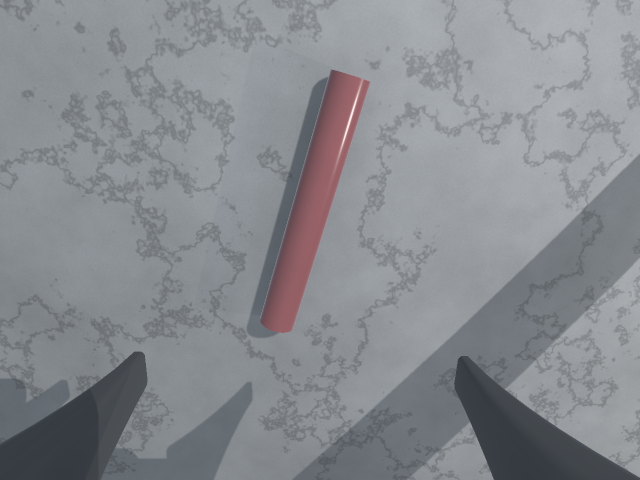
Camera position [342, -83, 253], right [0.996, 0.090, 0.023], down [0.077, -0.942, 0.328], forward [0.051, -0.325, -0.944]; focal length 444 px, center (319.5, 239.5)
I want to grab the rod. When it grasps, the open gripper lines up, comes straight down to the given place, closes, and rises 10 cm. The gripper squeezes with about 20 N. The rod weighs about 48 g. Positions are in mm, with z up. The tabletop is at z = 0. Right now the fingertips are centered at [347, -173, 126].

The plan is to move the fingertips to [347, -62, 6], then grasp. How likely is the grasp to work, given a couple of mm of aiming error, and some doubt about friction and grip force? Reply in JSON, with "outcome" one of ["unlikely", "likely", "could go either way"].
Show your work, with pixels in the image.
Open fingertips: [219, 38] and [423, 46]
Their height above the table: 6 mm
Way in: clear.
Between the pads: nothing. They close 6 mm to the side of it.
Answer: {"outcome": "unlikely"}
